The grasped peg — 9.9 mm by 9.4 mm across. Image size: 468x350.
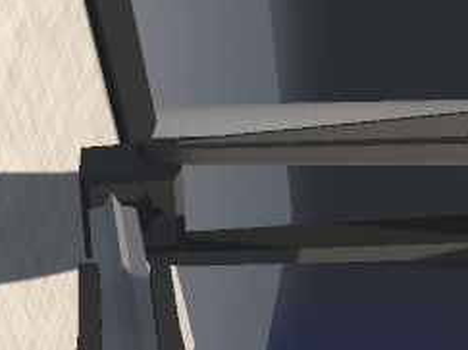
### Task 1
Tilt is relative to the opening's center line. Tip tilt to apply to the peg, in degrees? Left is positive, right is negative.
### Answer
-2.2°

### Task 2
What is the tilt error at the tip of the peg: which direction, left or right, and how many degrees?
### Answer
Left, 2.2°

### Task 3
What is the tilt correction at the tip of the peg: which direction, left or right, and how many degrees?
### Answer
Right, 2.2°

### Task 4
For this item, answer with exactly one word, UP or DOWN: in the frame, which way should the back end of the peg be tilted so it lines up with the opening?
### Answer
UP

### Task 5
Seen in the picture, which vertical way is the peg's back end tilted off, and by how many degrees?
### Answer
Down, 9.0°

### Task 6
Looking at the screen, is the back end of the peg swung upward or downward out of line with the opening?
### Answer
downward

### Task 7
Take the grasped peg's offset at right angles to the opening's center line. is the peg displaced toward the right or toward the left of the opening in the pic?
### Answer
toward the left

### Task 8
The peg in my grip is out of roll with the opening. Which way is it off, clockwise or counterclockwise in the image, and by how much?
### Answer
Counterclockwise, by 15.4°.

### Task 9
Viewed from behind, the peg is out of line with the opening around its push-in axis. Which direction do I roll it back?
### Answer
Clockwise

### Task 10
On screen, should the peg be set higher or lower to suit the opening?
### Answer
lower

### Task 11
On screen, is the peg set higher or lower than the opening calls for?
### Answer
higher
